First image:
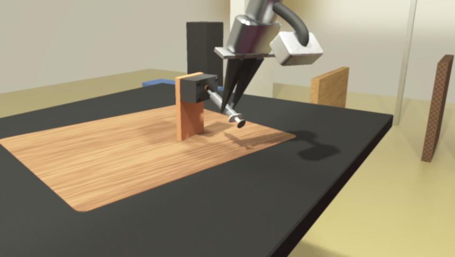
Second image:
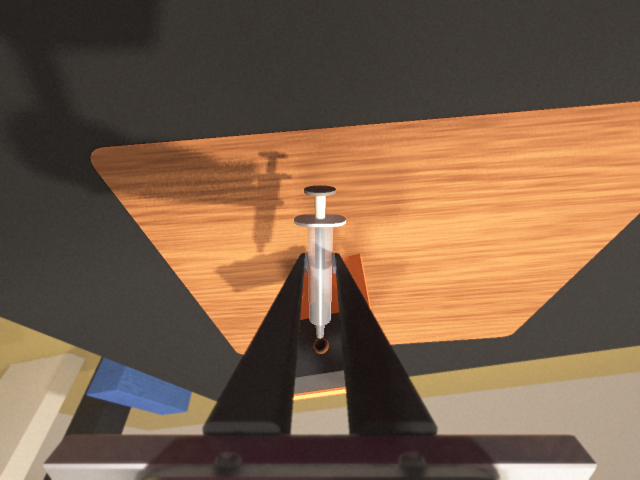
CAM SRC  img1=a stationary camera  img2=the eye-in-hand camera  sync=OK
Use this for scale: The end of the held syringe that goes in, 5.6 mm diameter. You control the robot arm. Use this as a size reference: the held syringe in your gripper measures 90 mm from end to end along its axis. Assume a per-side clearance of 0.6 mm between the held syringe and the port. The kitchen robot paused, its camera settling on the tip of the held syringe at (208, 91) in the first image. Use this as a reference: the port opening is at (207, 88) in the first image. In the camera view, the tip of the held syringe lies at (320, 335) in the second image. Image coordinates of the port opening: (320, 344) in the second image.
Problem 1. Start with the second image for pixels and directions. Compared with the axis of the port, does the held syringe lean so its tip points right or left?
left
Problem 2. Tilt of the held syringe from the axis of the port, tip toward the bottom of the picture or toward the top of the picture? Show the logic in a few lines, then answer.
Tip at (320, 335)
50 mm back along its center line: (320, 262)
If it were straight, that would be at (286, 295)
The difference has a component of 34.5 px toward the top of the picture
At about 1.66 px/mm, that's 34.5 / 1.66 = 20.8 mm
Its back end leans asin(20.8 / 50) = 25° that way, so its tip points toward the bottom of the picture
=> down
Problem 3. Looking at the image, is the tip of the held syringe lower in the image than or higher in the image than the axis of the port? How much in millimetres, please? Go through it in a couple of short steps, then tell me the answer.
Tip at (320, 335), port at (320, 344)
Gap along the axis ≈ 2.8 mm
Pushed straight in, it lands at (321, 337)
Its miss has a component of 6.7 px toward the top of the picture
Scale that way ≈ 1.62 px/mm
Offset = 6.7 / 1.62 = 4.1 mm
=> higher, 4.1 mm
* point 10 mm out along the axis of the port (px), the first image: (212, 89)
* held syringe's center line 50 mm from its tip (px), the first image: (226, 108)
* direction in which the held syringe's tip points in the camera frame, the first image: [-0.57, -0.60, 0.56]
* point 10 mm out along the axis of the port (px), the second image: (314, 338)
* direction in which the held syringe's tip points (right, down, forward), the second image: [0.00, 0.91, 0.41]
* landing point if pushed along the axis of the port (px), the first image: (207, 91)
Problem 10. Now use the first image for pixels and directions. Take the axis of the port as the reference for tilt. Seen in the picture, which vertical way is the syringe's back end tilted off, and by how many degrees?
Down, 28°
